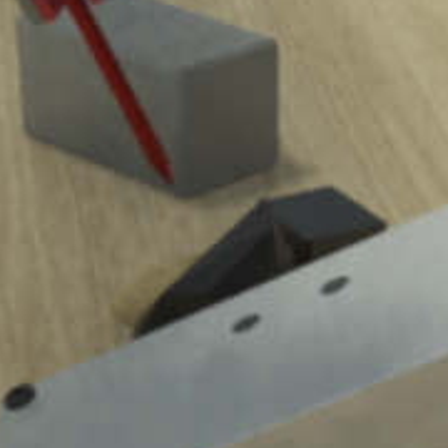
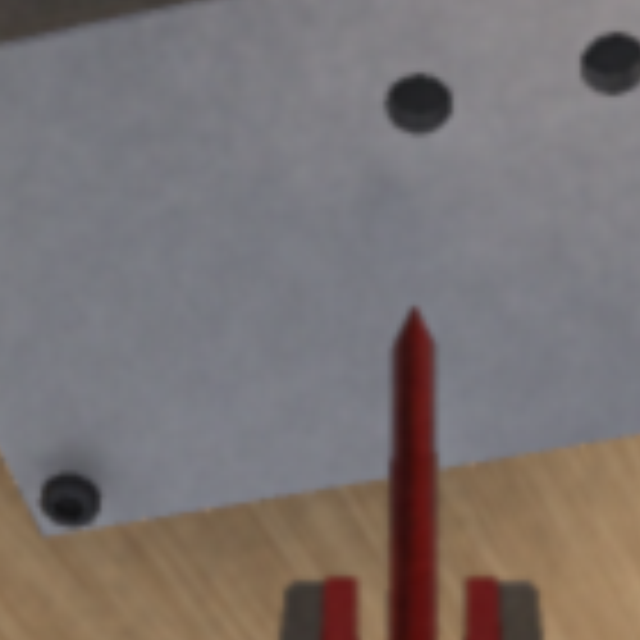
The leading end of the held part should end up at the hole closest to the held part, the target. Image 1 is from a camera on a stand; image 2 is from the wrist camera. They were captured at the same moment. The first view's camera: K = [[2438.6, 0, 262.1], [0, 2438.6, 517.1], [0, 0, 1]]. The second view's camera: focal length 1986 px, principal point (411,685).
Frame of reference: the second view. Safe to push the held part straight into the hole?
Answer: Yes. It's lined up and straight, so guide it straight in.
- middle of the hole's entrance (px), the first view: (246,323)
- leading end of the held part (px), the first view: (172,186)
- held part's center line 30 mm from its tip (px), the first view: (94,38)
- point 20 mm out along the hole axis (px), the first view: (198,232)
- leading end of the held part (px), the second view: (414,308)
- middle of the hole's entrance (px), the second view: (419,104)
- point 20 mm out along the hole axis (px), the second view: (418,236)
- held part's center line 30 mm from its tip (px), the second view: (413,572)
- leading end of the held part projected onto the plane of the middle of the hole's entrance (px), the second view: (416,104)
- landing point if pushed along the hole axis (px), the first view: (245,323)
